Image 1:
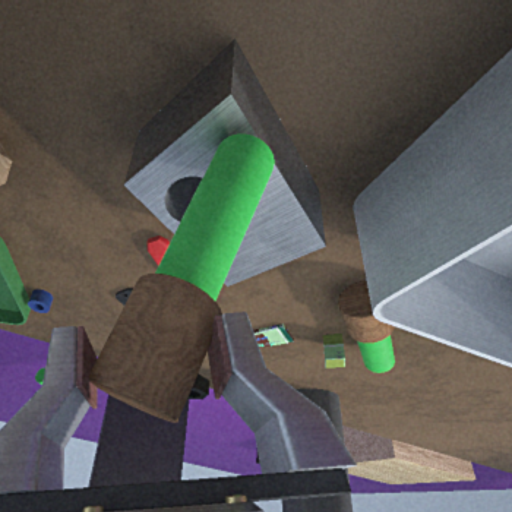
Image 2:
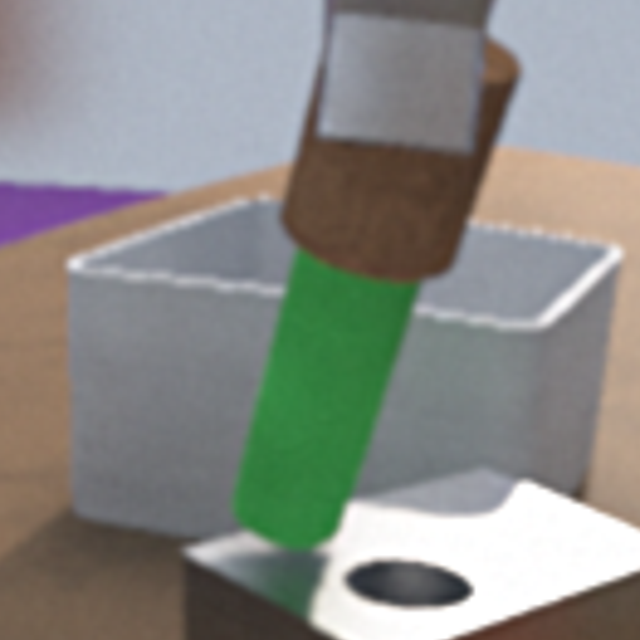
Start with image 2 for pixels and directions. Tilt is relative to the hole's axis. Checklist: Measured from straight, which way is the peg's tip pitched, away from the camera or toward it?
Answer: The tip is pitched 16.5° away from the camera.
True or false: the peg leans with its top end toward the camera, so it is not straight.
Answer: True
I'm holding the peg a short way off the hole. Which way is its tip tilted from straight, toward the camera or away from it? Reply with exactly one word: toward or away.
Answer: away
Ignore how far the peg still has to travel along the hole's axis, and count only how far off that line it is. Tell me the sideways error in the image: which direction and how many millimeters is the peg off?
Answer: Left, 25.1 mm
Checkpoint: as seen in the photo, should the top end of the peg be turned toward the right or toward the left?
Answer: left
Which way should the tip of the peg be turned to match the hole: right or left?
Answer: Right
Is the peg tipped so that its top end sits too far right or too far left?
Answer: right
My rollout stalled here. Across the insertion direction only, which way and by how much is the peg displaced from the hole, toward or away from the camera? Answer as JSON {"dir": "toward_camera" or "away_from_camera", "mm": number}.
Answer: {"dir": "away_from_camera", "mm": 18.1}
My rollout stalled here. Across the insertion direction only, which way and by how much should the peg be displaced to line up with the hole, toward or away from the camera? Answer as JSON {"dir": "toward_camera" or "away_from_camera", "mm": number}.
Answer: {"dir": "toward_camera", "mm": 18.1}
